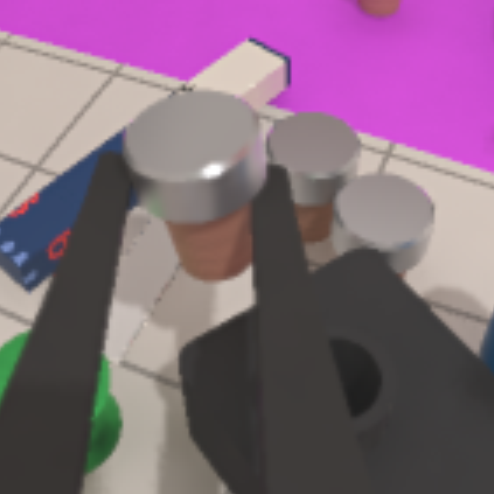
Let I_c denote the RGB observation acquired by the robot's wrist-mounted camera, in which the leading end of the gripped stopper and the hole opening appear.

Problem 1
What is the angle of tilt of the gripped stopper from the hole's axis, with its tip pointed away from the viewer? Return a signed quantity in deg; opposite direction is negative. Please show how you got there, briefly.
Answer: If it were straight, the gripped stopper would be seen about 38° from end-on
It's seen about 43° from end-on
Its top leans 43 - 38 = 5° away from the viewer, so its tip points toward the viewer
So: -5
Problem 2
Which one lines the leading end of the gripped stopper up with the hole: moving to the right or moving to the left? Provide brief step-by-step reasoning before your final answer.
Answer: Tip at [218, 251], hole at [333, 378]
Gap along the axis ≈ 2.7 mm
Pushed straight in, it lands at [218, 260]
Its miss has a component of 117.5 px to the left
Scale that way ≈ 5.19 px/mm
Offset = 117.5 / 5.19 = 22.6 mm
So: Right
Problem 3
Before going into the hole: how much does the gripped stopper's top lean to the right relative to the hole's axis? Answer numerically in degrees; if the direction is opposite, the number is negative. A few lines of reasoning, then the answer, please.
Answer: Tip at [218, 251]
30 mm back along its center line: [191, 137]
If it were straight, that would be at [212, 145]
The difference has a component of 21.9 px to the left
At about 5.7 px/mm, that's 21.9 / 5.7 = 3.8 mm
Its top leans asin(3.8 / 30) = 7° that way, so its tip points to the right
So: -7
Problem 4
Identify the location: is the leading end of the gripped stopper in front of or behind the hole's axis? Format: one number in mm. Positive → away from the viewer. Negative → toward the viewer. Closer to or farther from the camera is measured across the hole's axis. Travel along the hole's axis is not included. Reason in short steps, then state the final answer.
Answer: Tip at [218, 251], hole at [333, 378]
Gap along the axis ≈ 2.7 mm
Pushed straight in, it lands at [218, 260]
Its miss has a component of 115.6 px away from the viewer
Scale that way ≈ 4.32 px/mm
Offset = 115.6 / 4.32 = 26.8 mm
So: +26.8
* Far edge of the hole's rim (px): [332, 337]
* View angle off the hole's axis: 29°
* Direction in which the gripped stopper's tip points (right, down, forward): [0.12, 0.72, 0.69]
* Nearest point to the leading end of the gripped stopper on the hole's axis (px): [334, 371]
